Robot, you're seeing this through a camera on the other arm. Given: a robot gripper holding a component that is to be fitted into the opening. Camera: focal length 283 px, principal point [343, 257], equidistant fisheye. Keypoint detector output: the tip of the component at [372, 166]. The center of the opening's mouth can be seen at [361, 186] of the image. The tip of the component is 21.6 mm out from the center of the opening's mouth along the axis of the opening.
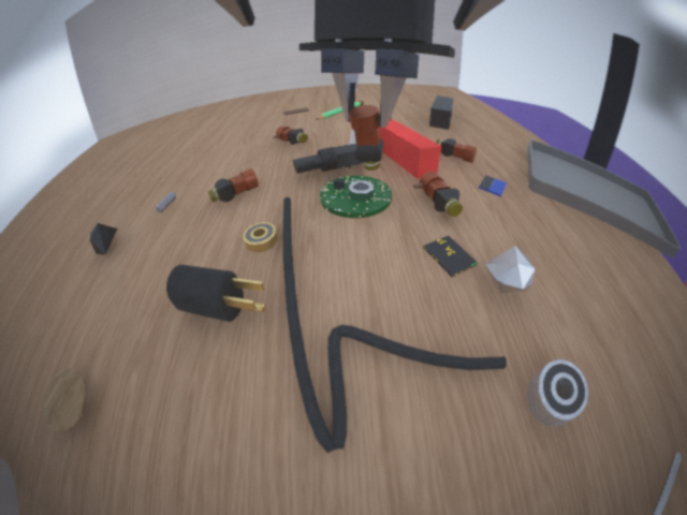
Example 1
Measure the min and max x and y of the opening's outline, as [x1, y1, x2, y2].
[353, 182, 369, 190]

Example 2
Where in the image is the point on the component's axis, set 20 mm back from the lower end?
[368, 144]

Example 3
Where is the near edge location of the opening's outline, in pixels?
[361, 190]

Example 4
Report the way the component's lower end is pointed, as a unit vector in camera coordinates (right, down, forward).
[0.19, 0.57, 0.80]

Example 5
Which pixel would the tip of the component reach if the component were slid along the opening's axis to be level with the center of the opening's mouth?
[372, 190]

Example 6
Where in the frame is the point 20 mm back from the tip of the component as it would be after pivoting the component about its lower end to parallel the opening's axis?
[372, 141]

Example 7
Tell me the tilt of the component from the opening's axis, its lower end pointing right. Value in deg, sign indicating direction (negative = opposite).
7.4

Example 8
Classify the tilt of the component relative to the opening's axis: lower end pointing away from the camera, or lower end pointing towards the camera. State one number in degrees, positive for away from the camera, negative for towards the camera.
10.1

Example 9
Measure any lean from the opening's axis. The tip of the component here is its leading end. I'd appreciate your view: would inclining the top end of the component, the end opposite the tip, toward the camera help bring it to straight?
No

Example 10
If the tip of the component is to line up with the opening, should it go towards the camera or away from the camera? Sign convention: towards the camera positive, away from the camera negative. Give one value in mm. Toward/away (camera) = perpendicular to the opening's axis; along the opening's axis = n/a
-6
